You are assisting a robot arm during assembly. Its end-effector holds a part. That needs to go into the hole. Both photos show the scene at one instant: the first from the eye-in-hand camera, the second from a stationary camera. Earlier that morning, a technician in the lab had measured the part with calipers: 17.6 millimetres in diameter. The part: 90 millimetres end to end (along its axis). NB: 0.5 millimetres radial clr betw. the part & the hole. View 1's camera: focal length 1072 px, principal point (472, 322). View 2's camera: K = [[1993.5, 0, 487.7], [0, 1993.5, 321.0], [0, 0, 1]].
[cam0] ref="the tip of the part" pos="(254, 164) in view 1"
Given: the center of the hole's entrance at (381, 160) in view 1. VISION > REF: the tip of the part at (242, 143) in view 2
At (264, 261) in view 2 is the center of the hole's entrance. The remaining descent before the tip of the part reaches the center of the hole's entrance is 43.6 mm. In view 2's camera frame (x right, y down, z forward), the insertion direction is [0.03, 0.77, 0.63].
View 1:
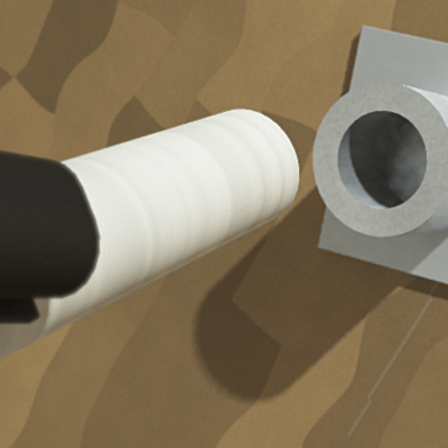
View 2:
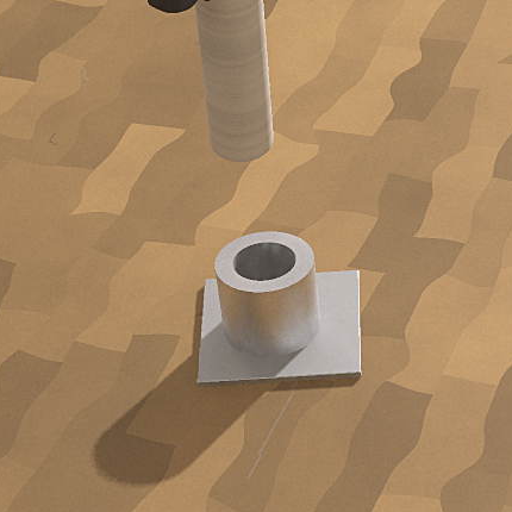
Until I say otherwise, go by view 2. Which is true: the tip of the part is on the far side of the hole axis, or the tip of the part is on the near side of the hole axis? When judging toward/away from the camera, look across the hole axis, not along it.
near side

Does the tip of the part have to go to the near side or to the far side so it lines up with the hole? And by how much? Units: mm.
far side, 2.4 mm

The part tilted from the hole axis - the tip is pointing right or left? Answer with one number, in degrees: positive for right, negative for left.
-1

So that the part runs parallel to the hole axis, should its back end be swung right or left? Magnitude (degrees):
left, 1 degree

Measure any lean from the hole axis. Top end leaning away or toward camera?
toward

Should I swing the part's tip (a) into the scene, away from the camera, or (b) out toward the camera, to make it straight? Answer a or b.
b
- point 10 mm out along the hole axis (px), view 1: (359, 158)
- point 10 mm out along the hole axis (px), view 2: (261, 234)
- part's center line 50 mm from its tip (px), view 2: (230, 12)
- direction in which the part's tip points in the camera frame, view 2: [-0.03, 0.61, 0.79]
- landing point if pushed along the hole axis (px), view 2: (257, 266)
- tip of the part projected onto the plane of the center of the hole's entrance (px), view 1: (370, 171)
